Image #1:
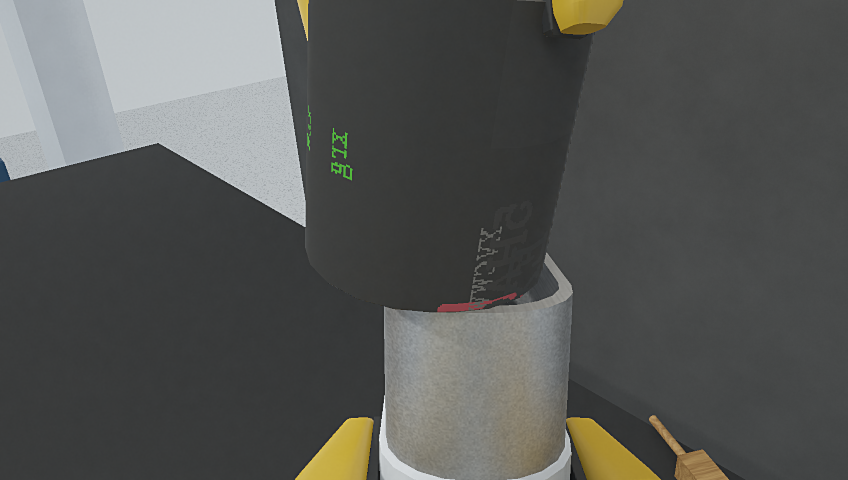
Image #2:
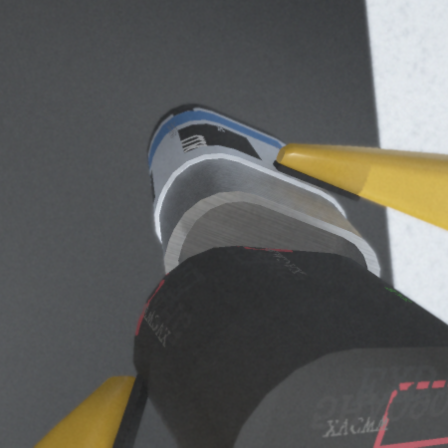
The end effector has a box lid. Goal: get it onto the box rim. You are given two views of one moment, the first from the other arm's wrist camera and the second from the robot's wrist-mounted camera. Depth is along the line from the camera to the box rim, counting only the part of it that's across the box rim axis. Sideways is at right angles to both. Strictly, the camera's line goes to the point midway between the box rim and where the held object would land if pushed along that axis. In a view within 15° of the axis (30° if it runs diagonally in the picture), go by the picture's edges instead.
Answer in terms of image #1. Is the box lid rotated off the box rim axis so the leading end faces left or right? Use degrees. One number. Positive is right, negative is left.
-6
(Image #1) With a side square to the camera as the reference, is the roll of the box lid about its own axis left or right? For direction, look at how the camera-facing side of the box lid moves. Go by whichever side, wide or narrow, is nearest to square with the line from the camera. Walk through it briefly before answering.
Across its leading end, its midline runs from (305, 212) to (517, 216)
Square to the camera, that would run from (307, 203) to (521, 225)
So it's rolled about 10° right
Answer: right
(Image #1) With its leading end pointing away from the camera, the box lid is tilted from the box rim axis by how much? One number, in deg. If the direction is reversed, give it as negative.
16
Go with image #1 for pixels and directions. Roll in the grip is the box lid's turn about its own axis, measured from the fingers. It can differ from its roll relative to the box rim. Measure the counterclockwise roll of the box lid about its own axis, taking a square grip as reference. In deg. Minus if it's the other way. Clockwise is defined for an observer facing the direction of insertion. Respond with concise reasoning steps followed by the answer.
Across its leading end, its midline runs from (305, 212) to (517, 216)
Square in the fingers, that would run from (311, 228) to (504, 202)
So it's rolled about 18° clockwise
Answer: -18
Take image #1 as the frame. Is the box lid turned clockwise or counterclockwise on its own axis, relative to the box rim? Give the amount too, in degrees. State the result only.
9° counterclockwise
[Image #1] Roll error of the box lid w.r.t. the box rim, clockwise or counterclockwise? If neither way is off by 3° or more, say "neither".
counterclockwise
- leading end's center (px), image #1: (414, 214)
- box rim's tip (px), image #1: (471, 265)
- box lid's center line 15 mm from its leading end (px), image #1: (425, 112)
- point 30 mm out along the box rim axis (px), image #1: (475, 48)
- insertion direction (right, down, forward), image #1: [0.00, 0.97, 0.22]
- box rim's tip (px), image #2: (276, 272)
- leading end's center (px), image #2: (264, 328)
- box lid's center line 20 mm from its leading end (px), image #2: (326, 392)
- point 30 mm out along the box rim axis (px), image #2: (321, 362)
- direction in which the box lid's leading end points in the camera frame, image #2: [-0.48, -0.33, 0.81]
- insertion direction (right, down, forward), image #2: [-0.20, -0.34, 0.92]
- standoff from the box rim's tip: 7.3 mm
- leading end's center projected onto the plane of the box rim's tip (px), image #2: (256, 308)
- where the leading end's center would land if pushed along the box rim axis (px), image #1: (415, 264)
